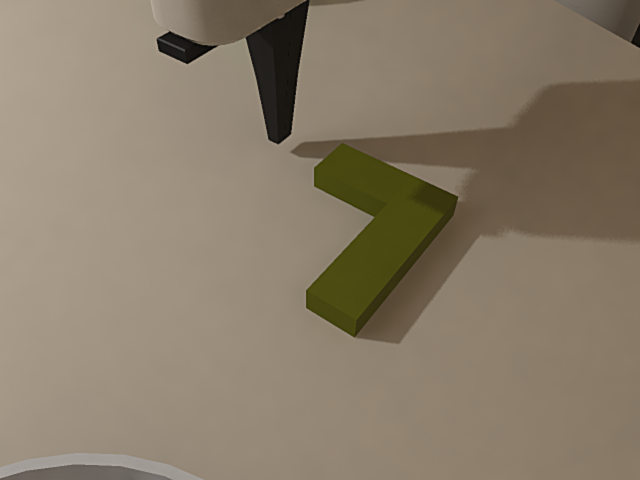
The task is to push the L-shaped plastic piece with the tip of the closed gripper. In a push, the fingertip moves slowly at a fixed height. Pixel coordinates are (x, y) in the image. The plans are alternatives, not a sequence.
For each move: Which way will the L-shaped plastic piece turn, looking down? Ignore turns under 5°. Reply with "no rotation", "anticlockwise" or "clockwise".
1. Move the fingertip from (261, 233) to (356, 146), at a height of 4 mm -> clockwise
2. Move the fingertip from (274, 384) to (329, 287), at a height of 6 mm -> no rotation
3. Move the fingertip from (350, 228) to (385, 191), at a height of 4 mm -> clockwise
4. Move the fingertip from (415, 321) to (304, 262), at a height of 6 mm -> clockwise
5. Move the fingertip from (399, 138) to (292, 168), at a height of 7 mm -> anticlockwise
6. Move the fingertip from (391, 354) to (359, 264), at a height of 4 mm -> clockwise
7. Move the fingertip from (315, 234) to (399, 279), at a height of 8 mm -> anticlockwise
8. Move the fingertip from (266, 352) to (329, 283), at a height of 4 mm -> no rotation
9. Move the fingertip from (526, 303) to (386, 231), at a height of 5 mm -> no rotation
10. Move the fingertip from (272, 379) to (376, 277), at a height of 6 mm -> anticlockwise
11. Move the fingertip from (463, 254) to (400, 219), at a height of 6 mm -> anticlockwise
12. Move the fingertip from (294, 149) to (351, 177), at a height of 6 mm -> clockwise
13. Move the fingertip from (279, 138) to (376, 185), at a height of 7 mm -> clockwise
